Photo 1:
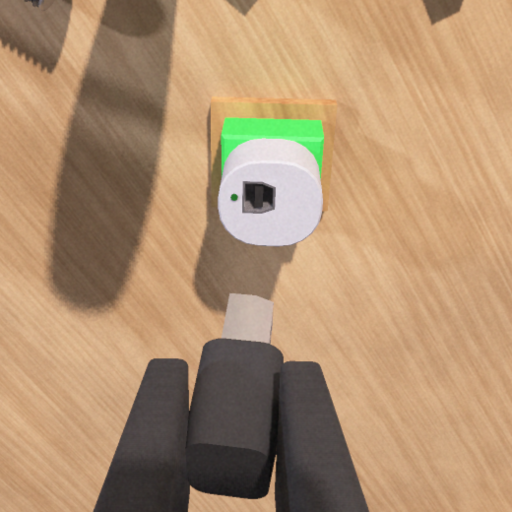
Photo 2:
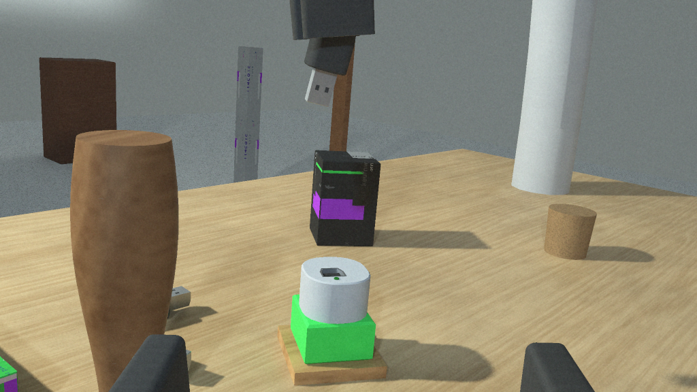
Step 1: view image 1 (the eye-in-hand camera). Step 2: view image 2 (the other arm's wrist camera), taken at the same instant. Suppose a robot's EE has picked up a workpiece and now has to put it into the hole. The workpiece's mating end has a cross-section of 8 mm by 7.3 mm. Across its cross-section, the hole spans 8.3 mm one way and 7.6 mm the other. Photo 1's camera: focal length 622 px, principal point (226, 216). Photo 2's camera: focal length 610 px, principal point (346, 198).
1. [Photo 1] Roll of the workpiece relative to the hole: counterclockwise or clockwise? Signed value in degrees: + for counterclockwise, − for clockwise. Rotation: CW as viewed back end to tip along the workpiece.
0.0

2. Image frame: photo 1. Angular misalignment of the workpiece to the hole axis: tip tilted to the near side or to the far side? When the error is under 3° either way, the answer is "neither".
near side

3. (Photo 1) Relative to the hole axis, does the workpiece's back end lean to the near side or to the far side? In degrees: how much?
10.7° to the far side

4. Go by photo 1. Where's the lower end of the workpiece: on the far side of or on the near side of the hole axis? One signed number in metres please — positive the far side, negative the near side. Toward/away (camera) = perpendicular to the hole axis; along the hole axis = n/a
-0.011

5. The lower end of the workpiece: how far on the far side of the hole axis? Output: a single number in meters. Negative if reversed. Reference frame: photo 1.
-0.011

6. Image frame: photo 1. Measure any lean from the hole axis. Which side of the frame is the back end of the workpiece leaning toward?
Left

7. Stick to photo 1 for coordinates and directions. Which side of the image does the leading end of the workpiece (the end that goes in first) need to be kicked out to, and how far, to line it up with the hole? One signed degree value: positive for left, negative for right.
3.6°
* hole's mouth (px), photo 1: (258, 197)
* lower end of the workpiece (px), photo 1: (251, 310)
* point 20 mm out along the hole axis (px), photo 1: (256, 234)
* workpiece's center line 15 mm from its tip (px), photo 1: (240, 384)
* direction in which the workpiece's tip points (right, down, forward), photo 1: [0.14, -0.62, 0.77]
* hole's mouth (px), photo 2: (332, 272)
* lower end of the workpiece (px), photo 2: (315, 102)
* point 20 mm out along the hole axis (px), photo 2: (336, 223)
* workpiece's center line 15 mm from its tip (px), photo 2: (326, 61)
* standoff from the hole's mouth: 0.065 m
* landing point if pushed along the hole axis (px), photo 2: (304, 272)
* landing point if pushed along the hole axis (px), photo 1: (261, 160)
